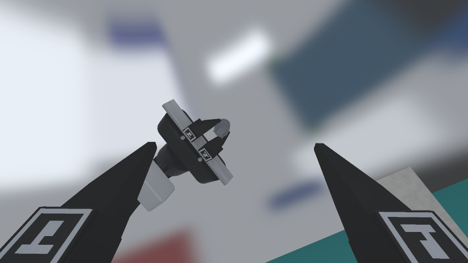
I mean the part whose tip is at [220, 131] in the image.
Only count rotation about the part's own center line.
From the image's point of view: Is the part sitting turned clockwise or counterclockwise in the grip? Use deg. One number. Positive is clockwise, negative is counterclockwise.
-13.8
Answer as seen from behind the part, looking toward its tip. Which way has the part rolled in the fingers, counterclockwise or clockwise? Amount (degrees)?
clockwise, 13.8°
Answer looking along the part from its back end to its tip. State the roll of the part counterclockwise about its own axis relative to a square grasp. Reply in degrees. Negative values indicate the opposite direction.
-13.8
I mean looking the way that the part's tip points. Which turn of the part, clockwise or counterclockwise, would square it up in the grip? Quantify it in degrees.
counterclockwise, 13.8°
